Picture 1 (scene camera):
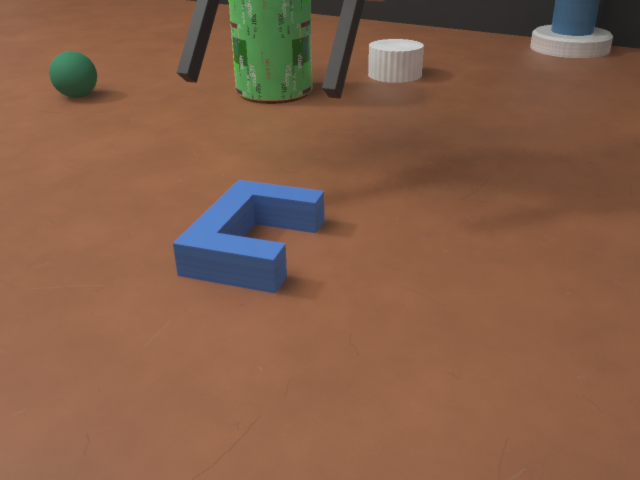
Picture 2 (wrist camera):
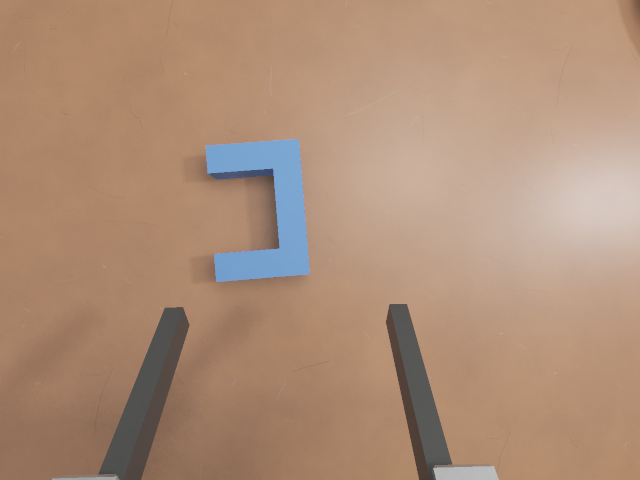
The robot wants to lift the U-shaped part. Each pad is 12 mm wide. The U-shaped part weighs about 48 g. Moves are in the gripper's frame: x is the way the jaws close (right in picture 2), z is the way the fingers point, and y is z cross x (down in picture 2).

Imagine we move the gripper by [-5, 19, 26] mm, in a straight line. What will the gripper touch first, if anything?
Nothing

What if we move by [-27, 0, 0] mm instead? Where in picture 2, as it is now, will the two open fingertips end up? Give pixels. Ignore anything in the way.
[124, 316] and [326, 313]

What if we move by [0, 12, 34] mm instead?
[209, 279] and [374, 277]

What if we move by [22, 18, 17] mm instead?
[248, 310] and [420, 308]

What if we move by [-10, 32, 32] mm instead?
[197, 307] and [353, 304]

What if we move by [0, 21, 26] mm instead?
[209, 301] and [373, 299]

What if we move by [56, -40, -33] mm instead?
[320, 315] and [612, 311]

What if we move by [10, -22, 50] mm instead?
[223, 206] and [395, 205]

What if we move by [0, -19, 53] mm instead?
[205, 210] and [374, 208]
